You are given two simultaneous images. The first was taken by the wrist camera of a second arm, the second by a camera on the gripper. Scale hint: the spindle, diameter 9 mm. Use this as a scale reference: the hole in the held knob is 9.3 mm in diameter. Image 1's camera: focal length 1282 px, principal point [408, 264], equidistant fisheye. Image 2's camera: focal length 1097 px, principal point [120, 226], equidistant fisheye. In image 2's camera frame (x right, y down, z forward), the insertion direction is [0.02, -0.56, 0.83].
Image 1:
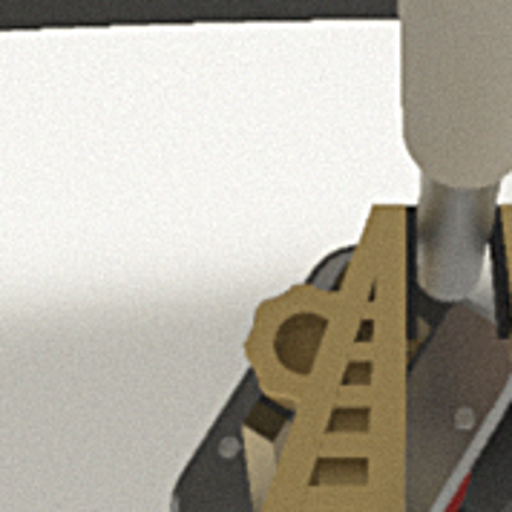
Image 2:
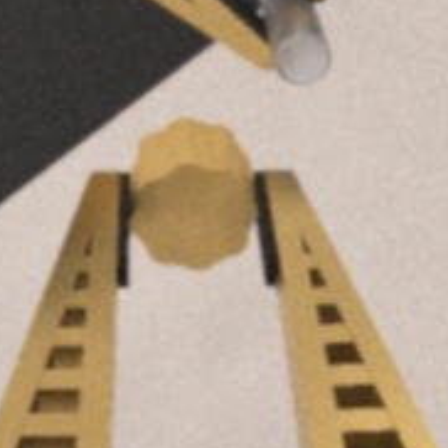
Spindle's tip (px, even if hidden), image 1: [448, 270]
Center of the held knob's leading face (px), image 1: [305, 343]
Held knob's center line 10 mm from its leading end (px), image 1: [310, 355]
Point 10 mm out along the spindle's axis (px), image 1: [446, 287]
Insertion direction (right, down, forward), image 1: [0.00, -0.25, -0.97]
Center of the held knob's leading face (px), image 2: [190, 169]
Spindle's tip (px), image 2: [303, 61]
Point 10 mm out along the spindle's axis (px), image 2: [312, 90]
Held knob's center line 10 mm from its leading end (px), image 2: [192, 204]
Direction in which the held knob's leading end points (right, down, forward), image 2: [0.02, -0.56, 0.83]
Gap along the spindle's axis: 10 mm
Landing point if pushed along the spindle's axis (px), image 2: [188, 136]
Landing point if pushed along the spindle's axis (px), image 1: [299, 329]
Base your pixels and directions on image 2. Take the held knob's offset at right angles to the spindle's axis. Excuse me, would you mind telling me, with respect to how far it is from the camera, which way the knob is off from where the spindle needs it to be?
Too far from the camera
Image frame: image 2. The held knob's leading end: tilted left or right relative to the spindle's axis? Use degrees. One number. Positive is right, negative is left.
0
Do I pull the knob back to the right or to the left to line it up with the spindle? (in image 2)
right
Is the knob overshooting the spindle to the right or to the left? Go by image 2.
left
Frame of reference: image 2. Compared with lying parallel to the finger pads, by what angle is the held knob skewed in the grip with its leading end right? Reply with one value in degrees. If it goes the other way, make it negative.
0
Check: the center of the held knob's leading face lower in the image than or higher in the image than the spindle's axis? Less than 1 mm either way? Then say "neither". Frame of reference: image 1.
Lower
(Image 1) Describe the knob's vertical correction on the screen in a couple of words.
Move it up
